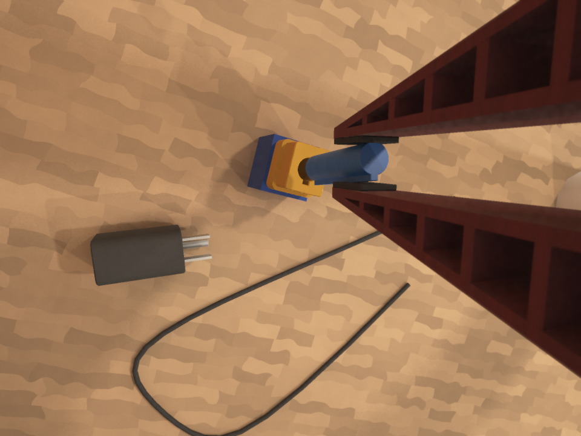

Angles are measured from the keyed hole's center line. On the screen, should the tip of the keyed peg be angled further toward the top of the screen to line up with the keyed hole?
Yes

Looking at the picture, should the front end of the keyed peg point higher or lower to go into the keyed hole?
higher

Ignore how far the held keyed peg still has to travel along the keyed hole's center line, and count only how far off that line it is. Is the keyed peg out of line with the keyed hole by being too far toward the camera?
Yes

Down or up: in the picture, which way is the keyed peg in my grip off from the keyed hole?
up

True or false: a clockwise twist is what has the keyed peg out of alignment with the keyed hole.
False

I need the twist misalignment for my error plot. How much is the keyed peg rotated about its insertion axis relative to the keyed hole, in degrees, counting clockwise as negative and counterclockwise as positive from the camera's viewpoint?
14°
